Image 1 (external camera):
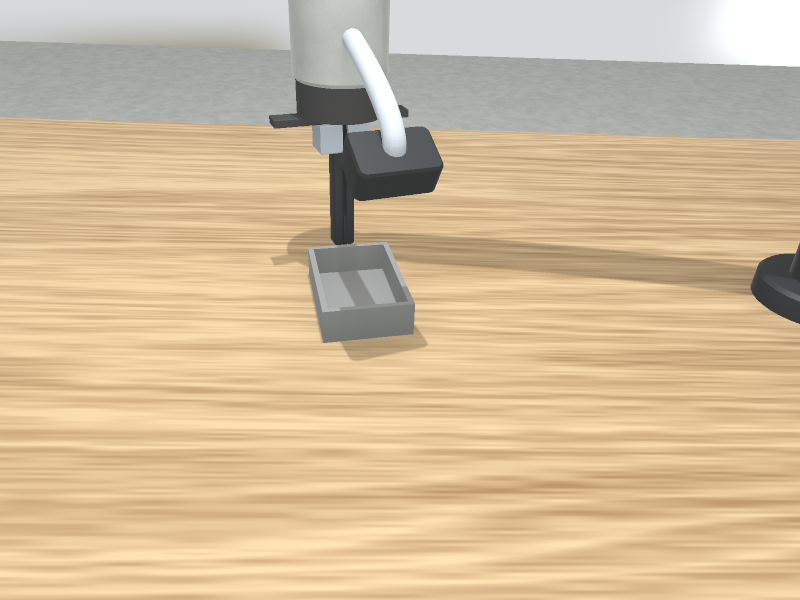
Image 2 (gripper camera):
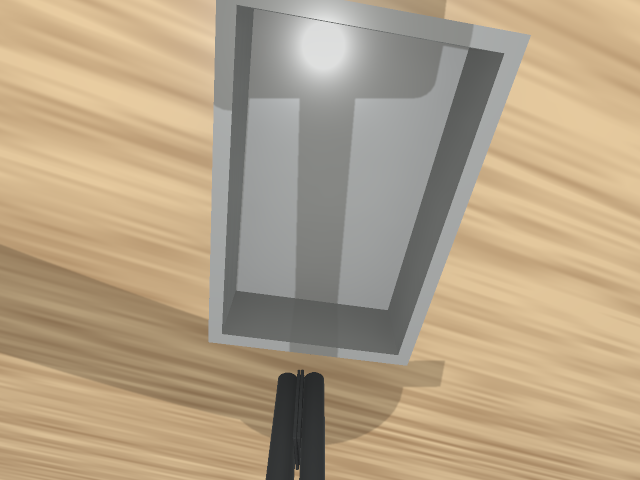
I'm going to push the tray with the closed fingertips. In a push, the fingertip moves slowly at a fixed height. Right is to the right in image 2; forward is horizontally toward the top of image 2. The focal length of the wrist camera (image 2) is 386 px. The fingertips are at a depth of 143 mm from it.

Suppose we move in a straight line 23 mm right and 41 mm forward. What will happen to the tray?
It slides, and turns counterclockwise by about 15° (seen from above).

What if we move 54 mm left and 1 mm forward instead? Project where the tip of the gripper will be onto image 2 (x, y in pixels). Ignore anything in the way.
(156, 382)

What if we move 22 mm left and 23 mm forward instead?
(235, 337)

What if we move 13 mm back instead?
(302, 407)

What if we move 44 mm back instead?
(304, 457)
